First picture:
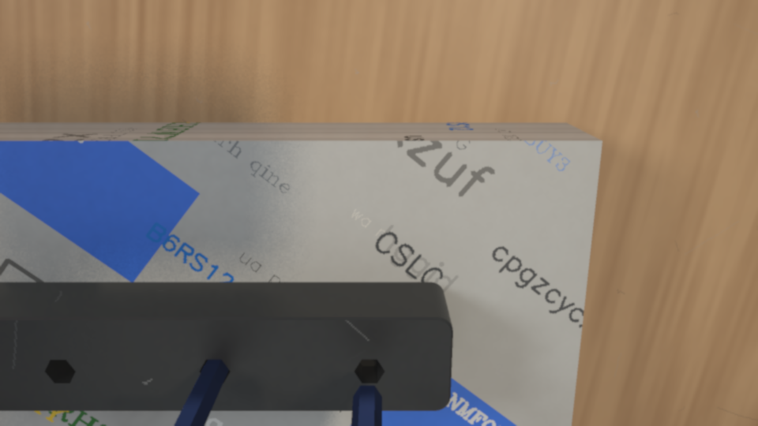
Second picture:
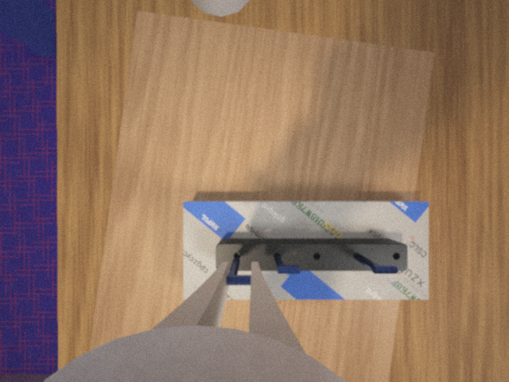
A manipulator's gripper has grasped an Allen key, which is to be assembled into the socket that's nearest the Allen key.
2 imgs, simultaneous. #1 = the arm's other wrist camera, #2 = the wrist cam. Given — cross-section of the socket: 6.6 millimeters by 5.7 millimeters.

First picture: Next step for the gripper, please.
It's lined up and straight, so slide it straight in.
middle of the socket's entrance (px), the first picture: (369, 371)
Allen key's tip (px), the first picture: (367, 395)
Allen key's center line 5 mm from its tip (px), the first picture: (367, 410)
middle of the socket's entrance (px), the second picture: (237, 256)
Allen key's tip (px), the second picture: (236, 260)
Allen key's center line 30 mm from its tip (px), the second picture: (232, 277)
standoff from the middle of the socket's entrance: 9.1 mm
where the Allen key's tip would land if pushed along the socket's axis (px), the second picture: (237, 256)
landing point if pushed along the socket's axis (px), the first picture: (368, 370)
